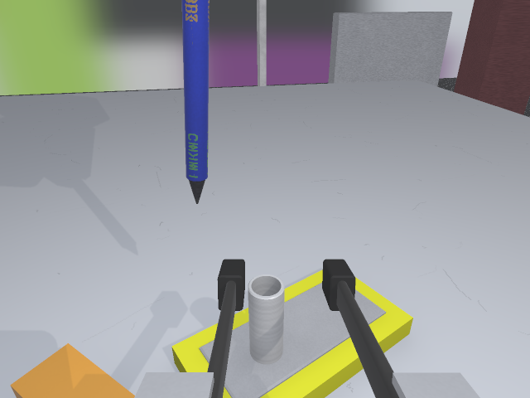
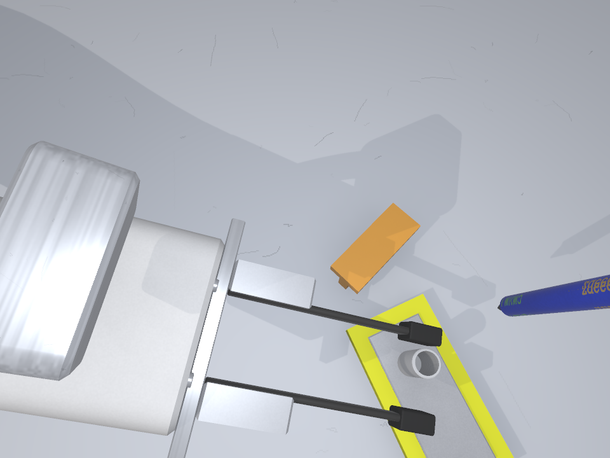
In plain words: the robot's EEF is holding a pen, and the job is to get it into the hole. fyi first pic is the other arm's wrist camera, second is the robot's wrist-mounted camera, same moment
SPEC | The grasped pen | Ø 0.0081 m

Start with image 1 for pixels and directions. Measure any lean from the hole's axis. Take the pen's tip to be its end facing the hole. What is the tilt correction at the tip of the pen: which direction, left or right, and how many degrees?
Right, 4.7°

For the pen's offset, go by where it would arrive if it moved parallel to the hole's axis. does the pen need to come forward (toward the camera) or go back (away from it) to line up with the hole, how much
forward, 24.2 mm

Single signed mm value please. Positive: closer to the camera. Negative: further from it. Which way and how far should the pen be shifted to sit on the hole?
24.2

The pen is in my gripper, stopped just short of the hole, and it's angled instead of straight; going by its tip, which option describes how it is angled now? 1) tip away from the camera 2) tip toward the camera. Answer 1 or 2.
1

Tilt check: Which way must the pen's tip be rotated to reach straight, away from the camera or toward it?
The tip must be rotated 2.9° toward the camera.
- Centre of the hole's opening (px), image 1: (266, 285)
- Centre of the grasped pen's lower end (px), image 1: (197, 203)
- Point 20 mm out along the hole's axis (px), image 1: (266, 240)
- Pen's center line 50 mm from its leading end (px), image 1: (196, 70)
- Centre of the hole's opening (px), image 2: (427, 363)
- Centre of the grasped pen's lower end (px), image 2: (498, 307)
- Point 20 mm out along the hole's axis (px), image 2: (440, 363)
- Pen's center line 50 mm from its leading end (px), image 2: (565, 298)
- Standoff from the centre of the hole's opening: 22.7 mm
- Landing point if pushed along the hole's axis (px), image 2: (477, 314)
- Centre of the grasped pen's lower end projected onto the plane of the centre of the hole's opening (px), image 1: (201, 251)
